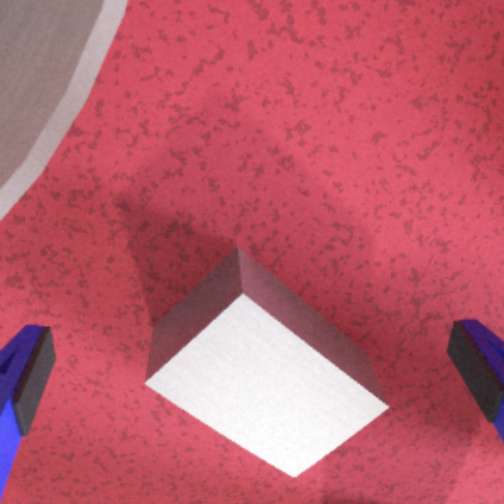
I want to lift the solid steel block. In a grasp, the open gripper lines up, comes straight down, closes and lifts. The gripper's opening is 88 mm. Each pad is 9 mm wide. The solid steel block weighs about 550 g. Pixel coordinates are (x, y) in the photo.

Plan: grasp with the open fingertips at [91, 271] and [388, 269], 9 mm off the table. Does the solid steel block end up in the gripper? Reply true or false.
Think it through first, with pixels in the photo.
Way in: clear.
The fingers overlap it by 19 mm from their tips.
They meet a corner or a slope.
That's too steep for friction to hold.
Answer: false
